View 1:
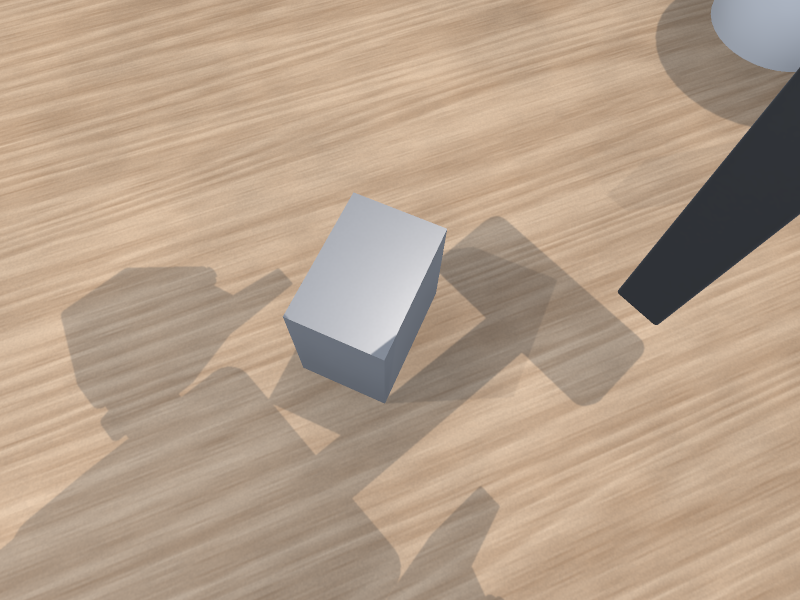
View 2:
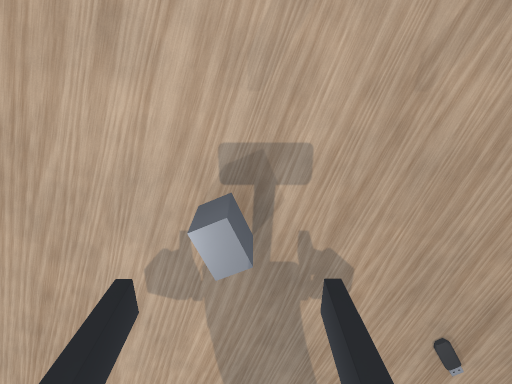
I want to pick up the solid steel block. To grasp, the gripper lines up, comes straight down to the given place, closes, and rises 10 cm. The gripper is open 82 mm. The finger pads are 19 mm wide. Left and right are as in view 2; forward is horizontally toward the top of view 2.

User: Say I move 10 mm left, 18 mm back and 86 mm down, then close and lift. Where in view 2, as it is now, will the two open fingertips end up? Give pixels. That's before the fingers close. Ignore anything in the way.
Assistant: (169, 232) and (280, 232)

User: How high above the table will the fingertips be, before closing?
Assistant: 15 mm

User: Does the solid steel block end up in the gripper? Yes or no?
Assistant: Yes

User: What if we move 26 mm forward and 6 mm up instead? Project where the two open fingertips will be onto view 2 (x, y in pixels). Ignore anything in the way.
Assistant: (119, 255) and (331, 254)
